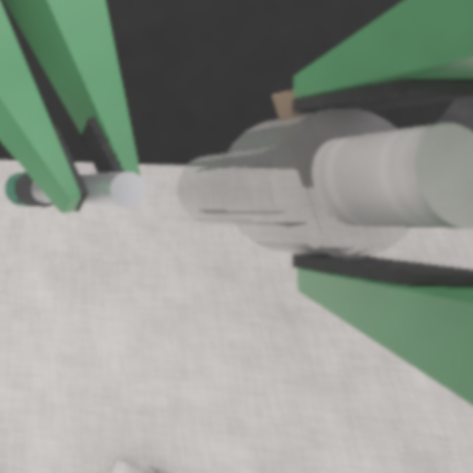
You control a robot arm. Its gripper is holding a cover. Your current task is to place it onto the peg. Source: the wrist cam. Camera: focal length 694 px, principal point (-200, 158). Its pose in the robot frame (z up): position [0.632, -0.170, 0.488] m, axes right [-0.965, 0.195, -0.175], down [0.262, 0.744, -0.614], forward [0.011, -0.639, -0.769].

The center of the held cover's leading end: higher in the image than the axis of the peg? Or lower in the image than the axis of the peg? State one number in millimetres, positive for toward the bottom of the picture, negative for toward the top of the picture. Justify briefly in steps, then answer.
Leading end at (210, 190), peg at (128, 190)
Gap along the axis ≈ 26.7 mm
Pushed straight on, it lands at (145, 189)
Its miss has a component of 0.2 px toward the top of the picture
Scale that way ≈ 4.31 px/mm
Offset = 0.2 / 4.31 = 0.0 mm
Answer: 0.0

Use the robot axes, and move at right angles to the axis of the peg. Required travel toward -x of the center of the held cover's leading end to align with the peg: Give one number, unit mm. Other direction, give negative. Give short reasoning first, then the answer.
Move toward the bottom of the picture ≈ 0.1 mm, along [0.27, 0.77, -0.58]
Move further from the camera ≈ -3.8 mm, along [-0.96, 0.22, -0.16]
x: 0.1 × 0.27 + -3.8 × -0.96 = 3.7 mm
Answer: -3.7

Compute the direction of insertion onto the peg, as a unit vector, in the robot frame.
[0.00, -0.60, -0.80]

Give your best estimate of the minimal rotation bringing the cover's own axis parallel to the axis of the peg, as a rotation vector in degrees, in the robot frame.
[-2, 0, 0]

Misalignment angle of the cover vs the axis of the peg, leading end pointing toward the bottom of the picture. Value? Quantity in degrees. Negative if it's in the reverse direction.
+2

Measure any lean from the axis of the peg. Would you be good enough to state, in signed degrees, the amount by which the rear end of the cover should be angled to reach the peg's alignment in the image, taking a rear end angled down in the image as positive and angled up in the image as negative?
+2°

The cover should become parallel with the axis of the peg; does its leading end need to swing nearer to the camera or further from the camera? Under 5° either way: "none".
none

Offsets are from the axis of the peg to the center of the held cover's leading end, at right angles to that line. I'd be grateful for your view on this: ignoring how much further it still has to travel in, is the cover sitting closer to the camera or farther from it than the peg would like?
farther

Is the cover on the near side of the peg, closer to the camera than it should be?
No
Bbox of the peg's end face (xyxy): [110, 172, 146, 207]
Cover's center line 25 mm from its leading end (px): (299, 185)
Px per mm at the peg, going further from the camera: 4.3
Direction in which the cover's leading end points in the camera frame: [0.02, 0.08, 1.00]
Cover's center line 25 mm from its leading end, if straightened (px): (300, 191)
